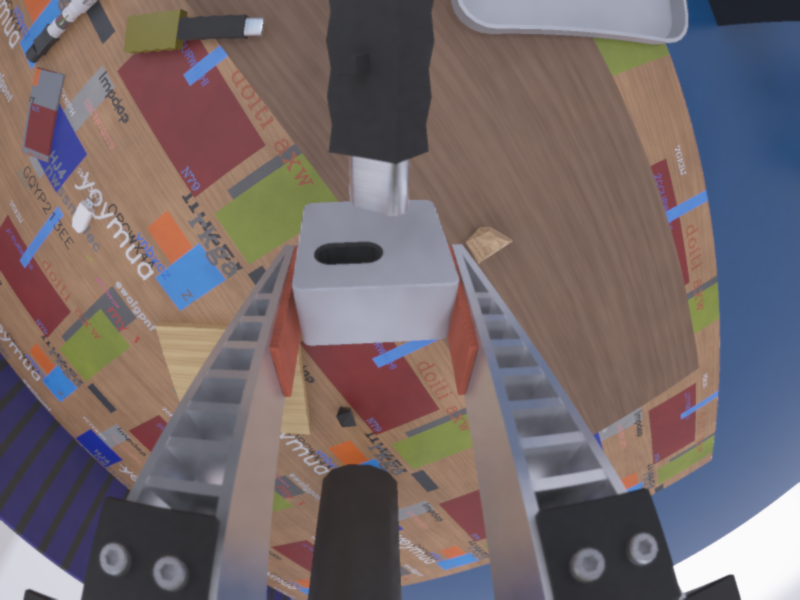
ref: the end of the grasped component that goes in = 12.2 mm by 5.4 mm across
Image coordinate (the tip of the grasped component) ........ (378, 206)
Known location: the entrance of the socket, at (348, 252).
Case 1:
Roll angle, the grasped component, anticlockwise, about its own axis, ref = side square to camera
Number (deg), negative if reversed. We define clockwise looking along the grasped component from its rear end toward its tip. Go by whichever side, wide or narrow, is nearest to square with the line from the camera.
-35

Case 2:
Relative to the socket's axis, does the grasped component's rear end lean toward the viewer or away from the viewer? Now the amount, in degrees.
away, 9°

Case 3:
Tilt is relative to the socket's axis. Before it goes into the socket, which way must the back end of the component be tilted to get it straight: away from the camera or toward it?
The back end must be tilted 9° toward the camera.

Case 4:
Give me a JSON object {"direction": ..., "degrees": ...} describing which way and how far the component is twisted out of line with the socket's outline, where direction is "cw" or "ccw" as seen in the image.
{"direction": "cw", "degrees": 39}

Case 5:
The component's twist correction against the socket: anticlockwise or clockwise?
The twist correction is anticlockwise.

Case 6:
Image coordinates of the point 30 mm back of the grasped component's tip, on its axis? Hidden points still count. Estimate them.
(380, 43)

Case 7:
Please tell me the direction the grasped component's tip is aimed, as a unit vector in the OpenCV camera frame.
[-0.03, 0.81, 0.58]

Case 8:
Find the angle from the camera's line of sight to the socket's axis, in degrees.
53°

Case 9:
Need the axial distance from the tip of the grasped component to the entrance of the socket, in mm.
10.9 mm

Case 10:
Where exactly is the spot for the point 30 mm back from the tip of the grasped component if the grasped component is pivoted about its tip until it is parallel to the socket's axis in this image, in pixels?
(382, 45)

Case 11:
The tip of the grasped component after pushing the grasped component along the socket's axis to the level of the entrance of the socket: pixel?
(377, 252)

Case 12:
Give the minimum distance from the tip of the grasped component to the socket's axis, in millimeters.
6.0 mm
